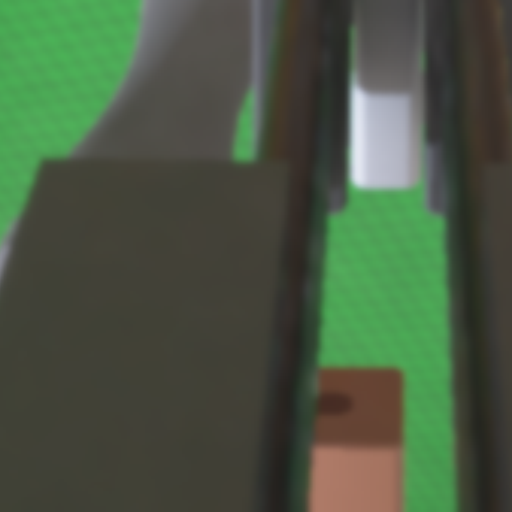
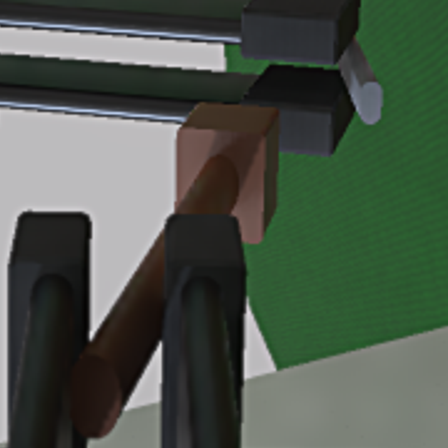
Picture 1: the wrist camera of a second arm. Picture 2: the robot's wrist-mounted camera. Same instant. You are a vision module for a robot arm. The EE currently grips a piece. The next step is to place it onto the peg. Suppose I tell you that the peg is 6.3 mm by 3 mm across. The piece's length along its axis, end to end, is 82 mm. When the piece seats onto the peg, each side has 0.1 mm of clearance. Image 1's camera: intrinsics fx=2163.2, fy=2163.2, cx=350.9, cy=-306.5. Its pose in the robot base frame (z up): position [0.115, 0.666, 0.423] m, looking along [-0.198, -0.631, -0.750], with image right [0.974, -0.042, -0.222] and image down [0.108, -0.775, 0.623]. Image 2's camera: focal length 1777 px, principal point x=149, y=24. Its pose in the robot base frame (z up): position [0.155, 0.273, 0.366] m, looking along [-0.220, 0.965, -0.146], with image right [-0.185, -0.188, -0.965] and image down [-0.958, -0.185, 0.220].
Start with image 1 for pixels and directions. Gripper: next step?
Swing the piece's rear end 12° away from the camera, pivoting on its leading end. Move the piece 6.1 mm right and 19.1 mm away from the camera. Then slide it straight on.
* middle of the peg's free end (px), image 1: x=386, y=176
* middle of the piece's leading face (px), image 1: x=316, y=403
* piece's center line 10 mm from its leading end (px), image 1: x=317, y=503
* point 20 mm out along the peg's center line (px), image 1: x=384, y=337
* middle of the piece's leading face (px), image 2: x=236, y=156
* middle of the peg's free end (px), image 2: x=370, y=102
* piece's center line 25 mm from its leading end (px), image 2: x=203, y=212
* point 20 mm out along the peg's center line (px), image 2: x=389, y=143
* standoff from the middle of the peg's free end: 8.4 mm
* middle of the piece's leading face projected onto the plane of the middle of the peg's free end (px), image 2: x=233, y=139
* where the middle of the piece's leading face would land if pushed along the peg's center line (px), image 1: x=315, y=330
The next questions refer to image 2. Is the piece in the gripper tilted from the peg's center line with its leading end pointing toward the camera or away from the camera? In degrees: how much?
away, 5°
